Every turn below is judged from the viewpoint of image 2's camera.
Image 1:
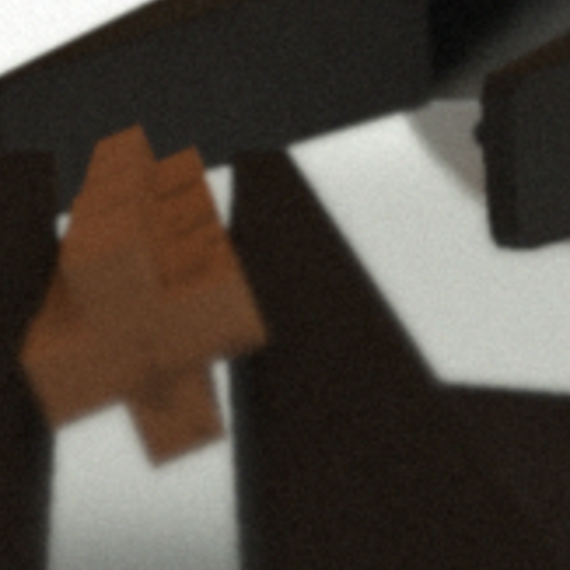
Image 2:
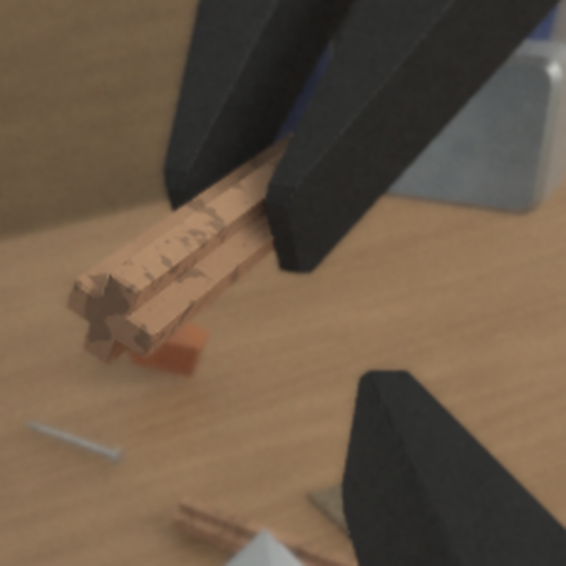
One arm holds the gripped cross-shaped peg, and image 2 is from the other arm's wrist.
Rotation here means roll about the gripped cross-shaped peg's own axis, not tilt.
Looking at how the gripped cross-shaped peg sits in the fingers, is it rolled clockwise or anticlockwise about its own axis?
clockwise
